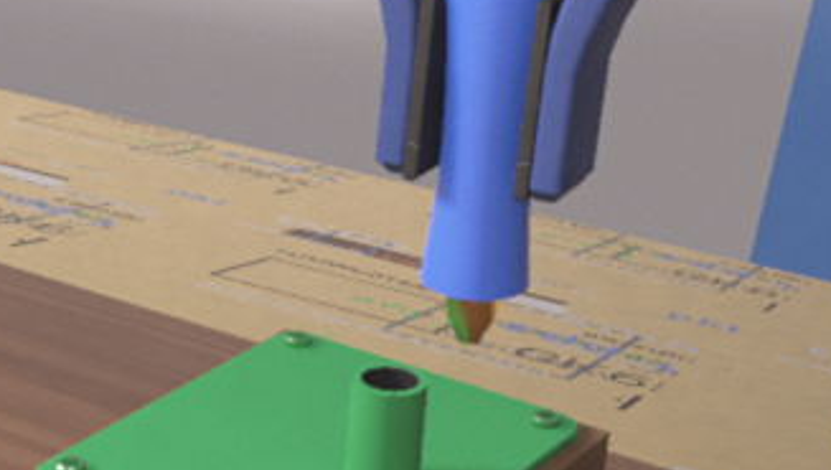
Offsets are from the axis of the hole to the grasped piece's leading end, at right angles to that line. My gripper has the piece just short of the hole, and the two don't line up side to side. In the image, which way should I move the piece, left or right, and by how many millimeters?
Left, 11 mm
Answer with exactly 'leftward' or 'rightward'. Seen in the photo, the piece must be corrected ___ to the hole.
leftward
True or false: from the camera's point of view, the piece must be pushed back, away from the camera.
True
